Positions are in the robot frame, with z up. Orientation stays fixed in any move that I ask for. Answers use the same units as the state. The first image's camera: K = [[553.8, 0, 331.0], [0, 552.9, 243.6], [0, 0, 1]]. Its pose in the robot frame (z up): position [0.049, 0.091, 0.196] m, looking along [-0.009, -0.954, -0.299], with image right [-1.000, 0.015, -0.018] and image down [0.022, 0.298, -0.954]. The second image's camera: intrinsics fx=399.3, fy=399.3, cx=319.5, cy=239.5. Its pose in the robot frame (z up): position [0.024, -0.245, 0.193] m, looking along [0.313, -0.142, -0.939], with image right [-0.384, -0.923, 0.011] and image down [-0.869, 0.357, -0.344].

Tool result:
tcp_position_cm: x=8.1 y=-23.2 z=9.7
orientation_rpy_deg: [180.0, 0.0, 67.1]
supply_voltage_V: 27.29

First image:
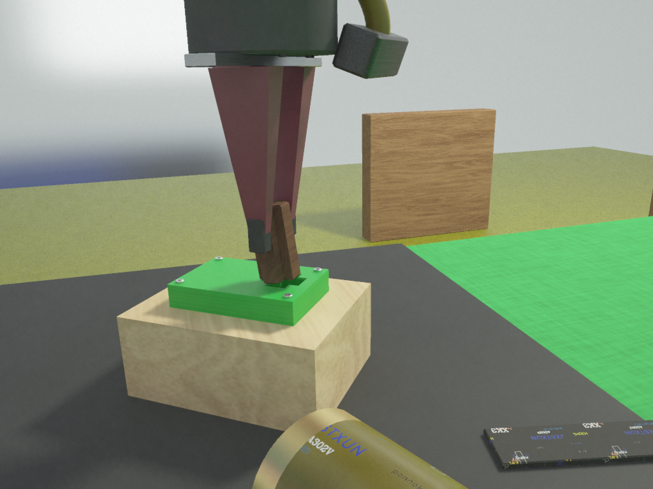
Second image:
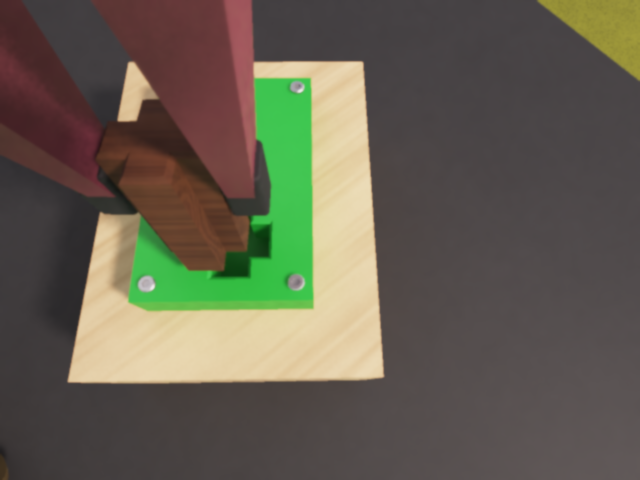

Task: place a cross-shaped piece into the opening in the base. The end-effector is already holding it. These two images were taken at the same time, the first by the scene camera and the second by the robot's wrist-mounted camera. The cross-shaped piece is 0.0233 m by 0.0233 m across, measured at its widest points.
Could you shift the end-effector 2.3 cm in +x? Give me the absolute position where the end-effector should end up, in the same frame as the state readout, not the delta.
x=10.4 y=-23.2 z=9.7
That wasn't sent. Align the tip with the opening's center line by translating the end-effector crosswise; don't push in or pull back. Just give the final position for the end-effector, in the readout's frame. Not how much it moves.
x=8.0 y=-23.7 z=9.7
